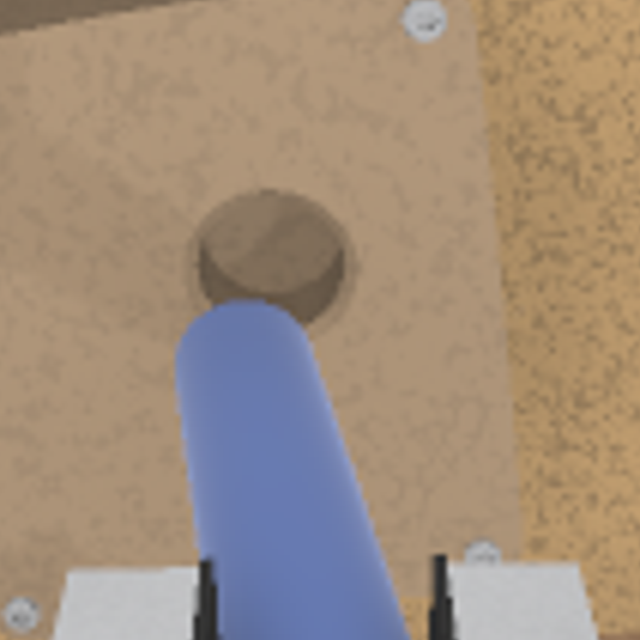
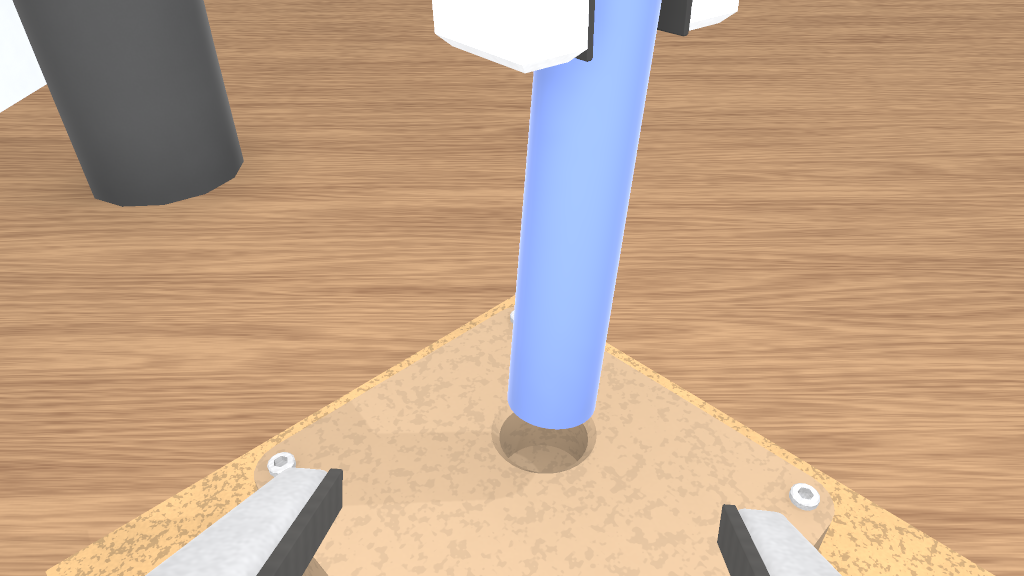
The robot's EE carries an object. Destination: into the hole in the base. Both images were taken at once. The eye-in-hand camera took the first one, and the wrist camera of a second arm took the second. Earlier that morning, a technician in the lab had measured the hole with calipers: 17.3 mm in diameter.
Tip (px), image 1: (243, 366)
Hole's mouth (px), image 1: (270, 272)
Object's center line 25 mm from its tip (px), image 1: (267, 467)
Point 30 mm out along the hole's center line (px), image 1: (264, 388)
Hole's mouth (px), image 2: (543, 431)
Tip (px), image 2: (551, 399)
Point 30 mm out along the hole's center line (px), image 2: (547, 309)
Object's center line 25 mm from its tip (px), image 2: (566, 273)
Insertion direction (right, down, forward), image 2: [0.01, 0.81, 0.59]
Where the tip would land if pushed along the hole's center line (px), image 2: (549, 454)
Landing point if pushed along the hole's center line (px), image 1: (247, 312)
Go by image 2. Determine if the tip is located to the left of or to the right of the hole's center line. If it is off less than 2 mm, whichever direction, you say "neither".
neither
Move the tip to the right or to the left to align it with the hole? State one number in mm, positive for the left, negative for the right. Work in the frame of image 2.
1.2
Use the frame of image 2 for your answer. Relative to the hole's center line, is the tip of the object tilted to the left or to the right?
Left
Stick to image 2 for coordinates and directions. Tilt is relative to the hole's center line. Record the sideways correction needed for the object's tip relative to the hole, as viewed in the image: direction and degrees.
Right, 4°
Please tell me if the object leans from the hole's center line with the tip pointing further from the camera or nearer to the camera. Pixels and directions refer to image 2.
Nearer
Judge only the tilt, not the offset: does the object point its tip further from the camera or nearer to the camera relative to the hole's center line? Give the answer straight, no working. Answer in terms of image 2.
Nearer
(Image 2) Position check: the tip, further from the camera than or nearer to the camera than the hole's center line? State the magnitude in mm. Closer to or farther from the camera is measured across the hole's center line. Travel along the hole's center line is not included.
5.7 mm nearer
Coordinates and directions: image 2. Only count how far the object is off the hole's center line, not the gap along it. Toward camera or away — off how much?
5.7 mm toward the camera.
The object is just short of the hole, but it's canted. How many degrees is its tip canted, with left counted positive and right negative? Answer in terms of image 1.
+7°
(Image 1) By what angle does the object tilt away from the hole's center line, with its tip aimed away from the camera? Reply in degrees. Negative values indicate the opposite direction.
4
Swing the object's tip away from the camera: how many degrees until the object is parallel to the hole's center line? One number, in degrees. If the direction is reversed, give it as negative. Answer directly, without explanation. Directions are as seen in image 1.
-4
